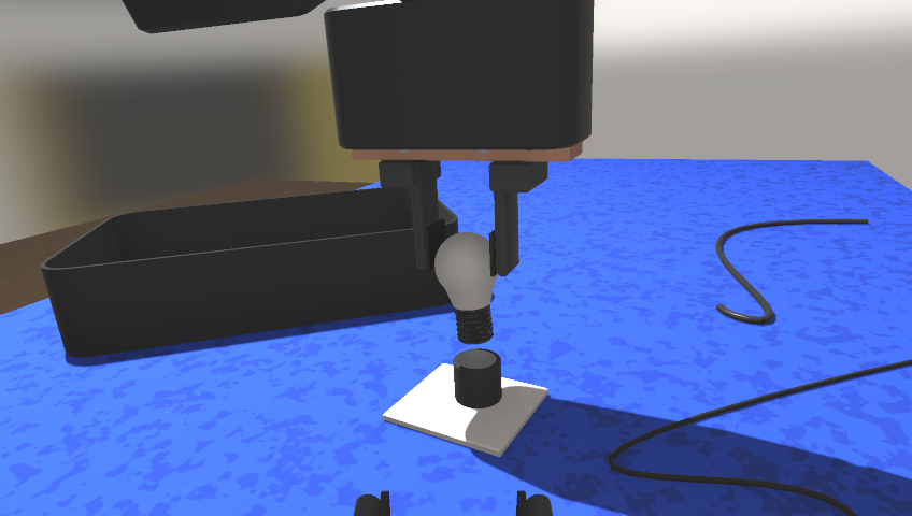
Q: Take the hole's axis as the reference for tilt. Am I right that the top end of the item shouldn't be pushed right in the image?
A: No

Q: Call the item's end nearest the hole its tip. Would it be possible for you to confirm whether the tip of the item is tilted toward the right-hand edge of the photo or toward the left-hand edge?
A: It is tilted toward the right-hand edge.

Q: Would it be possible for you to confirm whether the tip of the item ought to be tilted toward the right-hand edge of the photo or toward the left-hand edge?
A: It ought to be tilted toward the left-hand edge.
